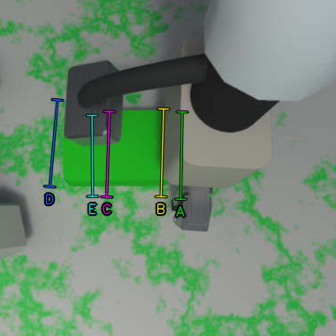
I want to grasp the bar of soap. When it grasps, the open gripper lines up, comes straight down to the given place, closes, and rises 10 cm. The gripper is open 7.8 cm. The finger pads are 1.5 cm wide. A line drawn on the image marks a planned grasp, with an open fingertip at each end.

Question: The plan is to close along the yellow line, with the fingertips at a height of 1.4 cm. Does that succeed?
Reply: Yes
